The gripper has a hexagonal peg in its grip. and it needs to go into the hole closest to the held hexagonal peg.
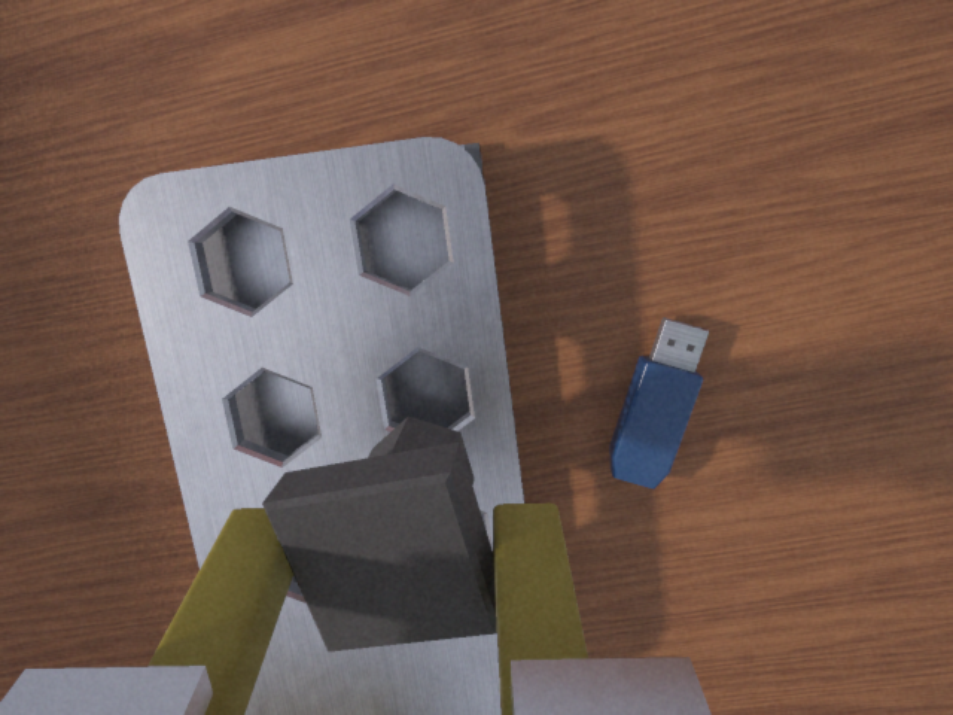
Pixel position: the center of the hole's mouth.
(425,398)
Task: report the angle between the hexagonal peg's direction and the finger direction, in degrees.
7.9°
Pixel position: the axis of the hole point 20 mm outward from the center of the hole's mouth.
(418,422)
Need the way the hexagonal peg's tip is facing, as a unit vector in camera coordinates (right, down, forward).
[0.12, -0.37, 0.92]
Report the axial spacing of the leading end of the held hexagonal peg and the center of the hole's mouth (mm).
20.6 mm
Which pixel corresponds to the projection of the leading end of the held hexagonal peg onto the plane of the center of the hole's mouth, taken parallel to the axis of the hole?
(431,431)
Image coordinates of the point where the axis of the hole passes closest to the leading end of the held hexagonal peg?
(417,423)
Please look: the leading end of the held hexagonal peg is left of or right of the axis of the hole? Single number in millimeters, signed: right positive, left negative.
+3.5
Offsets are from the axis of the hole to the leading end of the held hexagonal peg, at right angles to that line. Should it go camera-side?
Yes.
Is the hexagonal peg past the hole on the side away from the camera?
Yes
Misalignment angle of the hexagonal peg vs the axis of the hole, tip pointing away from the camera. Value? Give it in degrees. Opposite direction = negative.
-12.2
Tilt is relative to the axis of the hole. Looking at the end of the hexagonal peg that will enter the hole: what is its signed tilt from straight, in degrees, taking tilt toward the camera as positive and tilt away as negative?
12.2°
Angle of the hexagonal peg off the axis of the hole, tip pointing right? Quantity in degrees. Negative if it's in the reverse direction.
+3.6
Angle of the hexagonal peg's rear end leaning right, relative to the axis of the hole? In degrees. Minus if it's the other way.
-3.6
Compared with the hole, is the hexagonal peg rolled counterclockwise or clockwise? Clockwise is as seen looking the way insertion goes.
Counterclockwise
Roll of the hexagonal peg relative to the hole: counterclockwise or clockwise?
Counterclockwise
